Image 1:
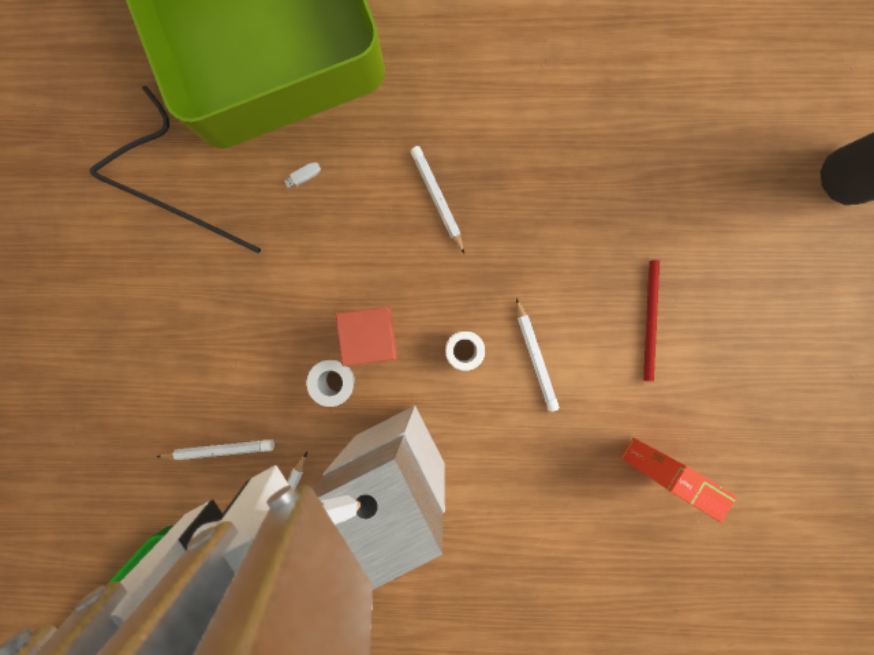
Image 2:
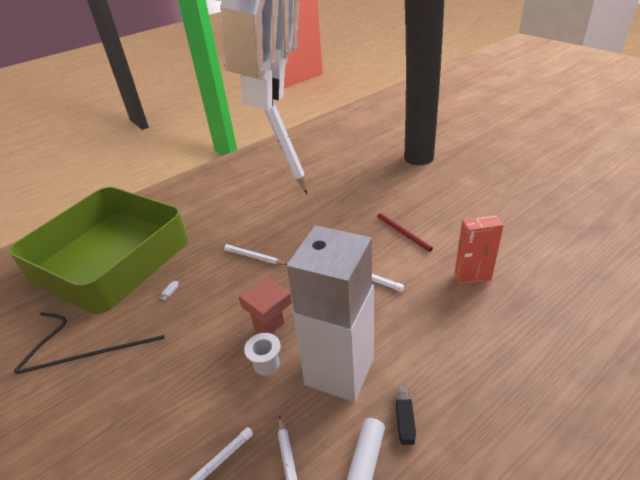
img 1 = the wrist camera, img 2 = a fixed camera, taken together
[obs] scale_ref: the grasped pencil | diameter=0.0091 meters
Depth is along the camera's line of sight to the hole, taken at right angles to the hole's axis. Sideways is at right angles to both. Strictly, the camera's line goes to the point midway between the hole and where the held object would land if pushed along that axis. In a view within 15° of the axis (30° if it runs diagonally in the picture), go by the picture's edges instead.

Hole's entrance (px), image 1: x=365, y=506
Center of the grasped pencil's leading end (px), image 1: x=360, y=503
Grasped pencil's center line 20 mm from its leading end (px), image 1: x=343, y=508
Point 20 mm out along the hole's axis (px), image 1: x=358, y=523
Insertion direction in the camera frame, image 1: [0.01, 0.02, 1.00]
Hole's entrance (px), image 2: x=319, y=245
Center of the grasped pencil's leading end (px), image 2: x=306, y=193
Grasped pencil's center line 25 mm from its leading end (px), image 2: x=295, y=166
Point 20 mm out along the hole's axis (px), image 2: x=317, y=226
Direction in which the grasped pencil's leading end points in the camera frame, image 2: [0.35, 0.79, 0.51]
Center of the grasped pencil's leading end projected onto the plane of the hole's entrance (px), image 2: x=311, y=233
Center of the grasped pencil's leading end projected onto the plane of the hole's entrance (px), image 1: x=375, y=473
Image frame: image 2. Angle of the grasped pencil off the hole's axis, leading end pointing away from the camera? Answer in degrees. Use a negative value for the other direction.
-8
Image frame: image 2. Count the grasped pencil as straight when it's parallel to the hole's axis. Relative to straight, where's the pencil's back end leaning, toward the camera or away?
It's leaning away from the camera.
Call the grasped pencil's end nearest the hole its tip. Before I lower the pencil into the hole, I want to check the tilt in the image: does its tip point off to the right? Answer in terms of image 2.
Yes
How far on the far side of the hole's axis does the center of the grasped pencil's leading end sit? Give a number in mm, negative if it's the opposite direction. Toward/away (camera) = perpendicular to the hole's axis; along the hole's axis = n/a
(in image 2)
16
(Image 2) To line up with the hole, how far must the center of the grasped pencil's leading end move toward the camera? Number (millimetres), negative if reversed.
16
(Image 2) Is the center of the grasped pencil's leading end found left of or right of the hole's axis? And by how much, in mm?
Left, 5 mm
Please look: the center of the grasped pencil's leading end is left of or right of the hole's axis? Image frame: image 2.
Left
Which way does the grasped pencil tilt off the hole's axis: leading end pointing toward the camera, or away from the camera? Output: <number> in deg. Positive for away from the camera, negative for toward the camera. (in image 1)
10
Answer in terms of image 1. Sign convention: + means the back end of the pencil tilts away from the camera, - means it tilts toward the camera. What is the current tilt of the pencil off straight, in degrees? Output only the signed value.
-10
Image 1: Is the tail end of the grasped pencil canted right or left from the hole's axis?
Left
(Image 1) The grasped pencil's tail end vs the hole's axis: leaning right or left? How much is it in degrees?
Left, 14°
